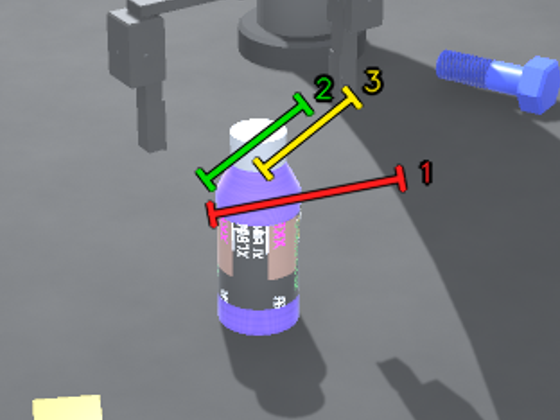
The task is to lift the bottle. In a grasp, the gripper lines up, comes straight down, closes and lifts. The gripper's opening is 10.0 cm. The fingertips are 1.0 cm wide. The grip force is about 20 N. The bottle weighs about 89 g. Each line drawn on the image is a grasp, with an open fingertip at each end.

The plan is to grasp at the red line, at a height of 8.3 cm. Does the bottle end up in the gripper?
No.
